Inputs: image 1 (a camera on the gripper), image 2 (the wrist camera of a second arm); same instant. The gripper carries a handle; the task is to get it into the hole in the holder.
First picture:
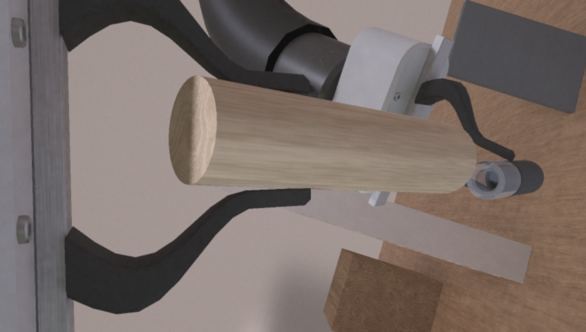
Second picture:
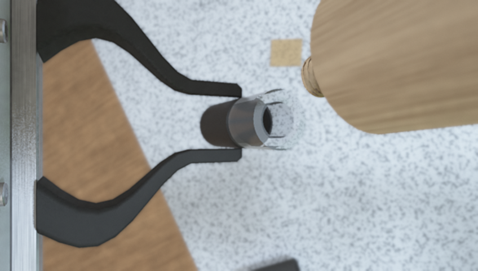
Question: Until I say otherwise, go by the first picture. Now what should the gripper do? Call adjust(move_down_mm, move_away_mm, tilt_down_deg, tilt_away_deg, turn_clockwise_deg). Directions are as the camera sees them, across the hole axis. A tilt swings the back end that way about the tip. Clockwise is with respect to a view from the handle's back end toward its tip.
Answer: adjust(9.2, 0.8, 4, 0, 0)

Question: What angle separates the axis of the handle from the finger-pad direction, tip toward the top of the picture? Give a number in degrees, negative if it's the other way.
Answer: -3.8
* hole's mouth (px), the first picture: (485, 180)
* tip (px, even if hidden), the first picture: (462, 160)
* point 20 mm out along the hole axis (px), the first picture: (463, 182)
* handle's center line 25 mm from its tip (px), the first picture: (429, 157)
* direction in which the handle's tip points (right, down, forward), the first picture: [0.77, 0.04, 0.63]
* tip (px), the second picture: (318, 76)
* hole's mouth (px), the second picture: (280, 119)
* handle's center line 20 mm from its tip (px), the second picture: (394, 48)
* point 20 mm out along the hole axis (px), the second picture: (328, 115)
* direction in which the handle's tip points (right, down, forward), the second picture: [-0.41, 0.06, 0.91]
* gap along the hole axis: 21.2 mm
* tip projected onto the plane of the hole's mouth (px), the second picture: (268, 89)
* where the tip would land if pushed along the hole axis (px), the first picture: (485, 160)

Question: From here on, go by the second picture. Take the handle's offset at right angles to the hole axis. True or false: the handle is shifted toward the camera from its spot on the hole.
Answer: True
